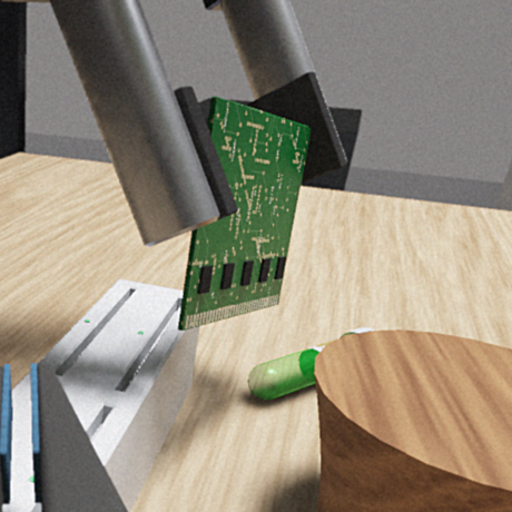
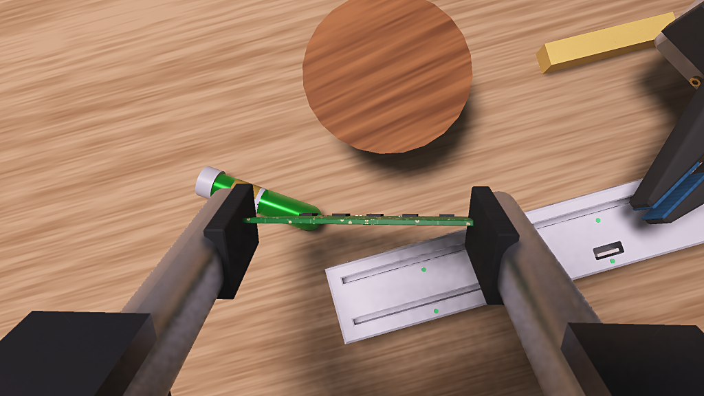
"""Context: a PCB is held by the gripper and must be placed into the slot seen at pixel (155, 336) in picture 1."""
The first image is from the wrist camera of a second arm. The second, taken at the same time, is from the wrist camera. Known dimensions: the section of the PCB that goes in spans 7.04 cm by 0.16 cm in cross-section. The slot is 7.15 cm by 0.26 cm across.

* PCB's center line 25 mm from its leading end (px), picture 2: x=371, y=218

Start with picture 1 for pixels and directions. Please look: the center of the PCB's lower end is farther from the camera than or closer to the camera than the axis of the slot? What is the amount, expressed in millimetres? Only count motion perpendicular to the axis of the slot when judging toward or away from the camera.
7.7 mm farther

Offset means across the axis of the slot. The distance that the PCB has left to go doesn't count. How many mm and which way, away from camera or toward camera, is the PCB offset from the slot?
7.7 mm away from the camera.

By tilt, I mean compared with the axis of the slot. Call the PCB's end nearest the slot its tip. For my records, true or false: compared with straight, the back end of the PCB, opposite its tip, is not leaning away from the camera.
False
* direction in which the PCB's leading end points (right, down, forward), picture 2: [0.23, 0.02, 0.97]
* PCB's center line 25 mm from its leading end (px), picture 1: x=247, y=236
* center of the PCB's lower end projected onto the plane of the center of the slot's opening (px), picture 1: x=230, y=336
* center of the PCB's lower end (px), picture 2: x=382, y=217
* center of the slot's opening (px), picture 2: x=420, y=259
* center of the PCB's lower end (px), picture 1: x=234, y=315
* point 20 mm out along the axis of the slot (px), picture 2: x=427, y=260
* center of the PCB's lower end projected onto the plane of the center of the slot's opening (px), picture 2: x=382, y=218

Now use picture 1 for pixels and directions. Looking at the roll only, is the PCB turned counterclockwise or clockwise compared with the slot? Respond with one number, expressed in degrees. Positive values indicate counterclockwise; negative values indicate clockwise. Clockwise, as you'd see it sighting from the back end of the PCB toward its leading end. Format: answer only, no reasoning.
-17
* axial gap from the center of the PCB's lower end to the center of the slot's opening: 7.3 mm
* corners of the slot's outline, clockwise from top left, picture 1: x=178, y=296, x=185, y=297, x=123, y=390, x=114, y=387
